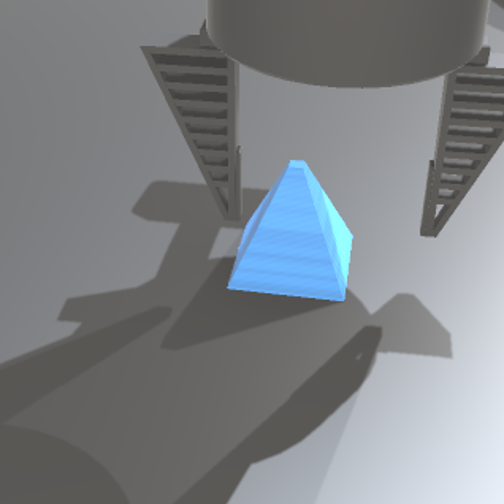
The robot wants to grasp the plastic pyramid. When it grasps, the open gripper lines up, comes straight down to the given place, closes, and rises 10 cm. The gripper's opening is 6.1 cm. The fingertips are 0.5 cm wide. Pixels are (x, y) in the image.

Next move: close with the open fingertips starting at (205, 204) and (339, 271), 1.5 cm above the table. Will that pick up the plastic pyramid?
No
